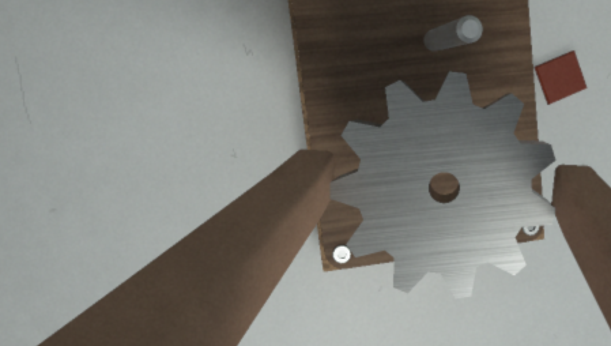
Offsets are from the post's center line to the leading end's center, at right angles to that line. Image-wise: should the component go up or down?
Up
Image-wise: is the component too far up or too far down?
Too far down
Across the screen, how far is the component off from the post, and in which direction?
8.0 mm to the left
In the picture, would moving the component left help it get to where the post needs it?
No
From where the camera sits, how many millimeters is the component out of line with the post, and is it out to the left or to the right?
8.0 mm, to the left
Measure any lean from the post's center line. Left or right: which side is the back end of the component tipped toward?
Left
